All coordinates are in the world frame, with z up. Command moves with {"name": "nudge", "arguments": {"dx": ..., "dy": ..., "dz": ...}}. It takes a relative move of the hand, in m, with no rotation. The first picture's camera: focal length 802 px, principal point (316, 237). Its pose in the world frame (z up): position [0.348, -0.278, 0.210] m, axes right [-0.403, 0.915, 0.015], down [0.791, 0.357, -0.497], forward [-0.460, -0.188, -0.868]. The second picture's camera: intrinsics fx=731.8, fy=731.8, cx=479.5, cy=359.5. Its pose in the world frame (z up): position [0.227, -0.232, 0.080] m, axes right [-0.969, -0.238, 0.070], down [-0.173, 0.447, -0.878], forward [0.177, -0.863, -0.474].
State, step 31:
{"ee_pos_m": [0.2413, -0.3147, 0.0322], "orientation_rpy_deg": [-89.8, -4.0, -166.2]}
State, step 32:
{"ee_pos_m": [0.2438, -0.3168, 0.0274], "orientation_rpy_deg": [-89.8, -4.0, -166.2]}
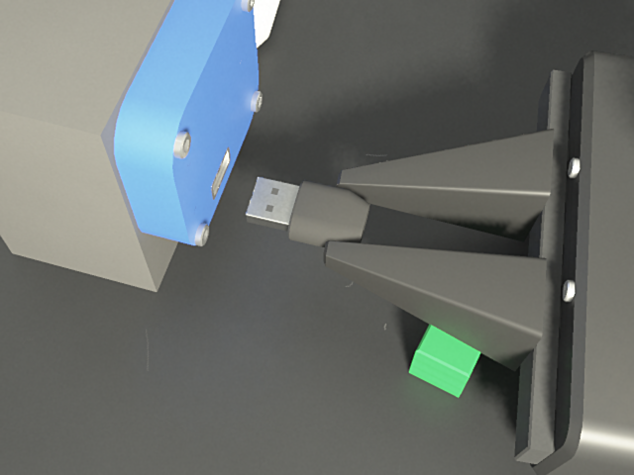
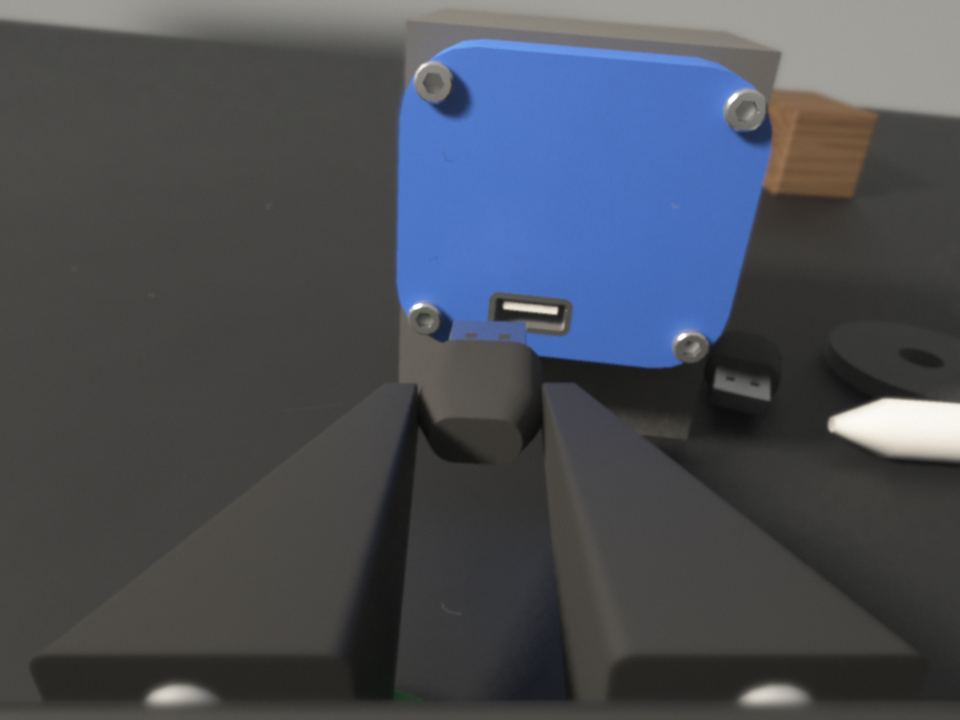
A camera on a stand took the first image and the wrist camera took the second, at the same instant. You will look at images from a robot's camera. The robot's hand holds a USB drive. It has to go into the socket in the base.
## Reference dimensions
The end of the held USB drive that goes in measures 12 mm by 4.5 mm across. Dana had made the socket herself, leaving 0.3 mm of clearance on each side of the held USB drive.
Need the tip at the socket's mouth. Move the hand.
{"name": "nudge", "arguments": {"dx": -0.0046, "dy": -0.0118, "dz": -0.0010}}

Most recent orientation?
[-89.8, -4.0, -166.2]
